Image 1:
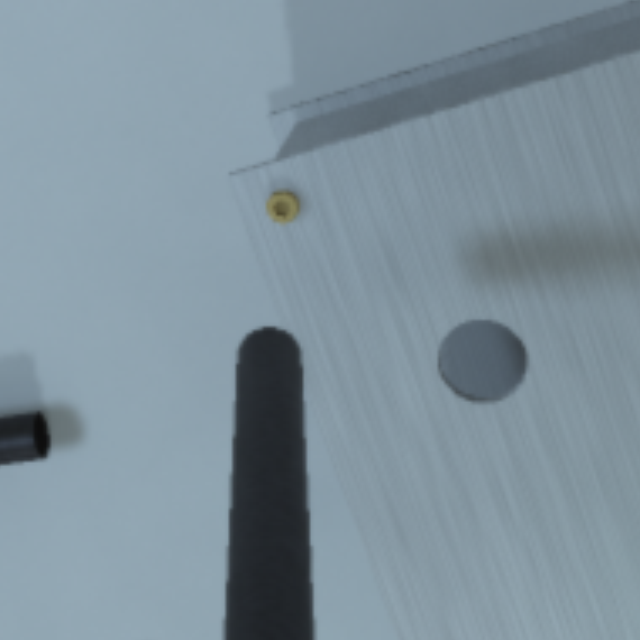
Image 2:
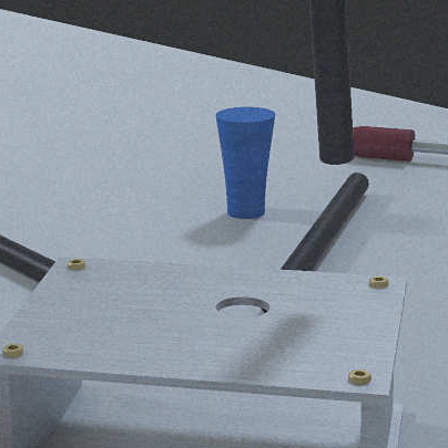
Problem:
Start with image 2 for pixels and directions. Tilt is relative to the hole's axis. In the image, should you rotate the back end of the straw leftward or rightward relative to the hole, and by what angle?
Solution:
Rightward, 4°
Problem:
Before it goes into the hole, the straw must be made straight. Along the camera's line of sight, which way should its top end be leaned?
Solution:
Away from the camera
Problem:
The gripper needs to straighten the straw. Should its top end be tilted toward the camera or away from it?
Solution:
away
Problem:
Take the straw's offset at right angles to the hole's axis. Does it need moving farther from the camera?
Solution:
No.
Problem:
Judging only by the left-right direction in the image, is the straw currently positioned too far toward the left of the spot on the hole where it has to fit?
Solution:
No
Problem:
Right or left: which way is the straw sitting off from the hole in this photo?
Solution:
right
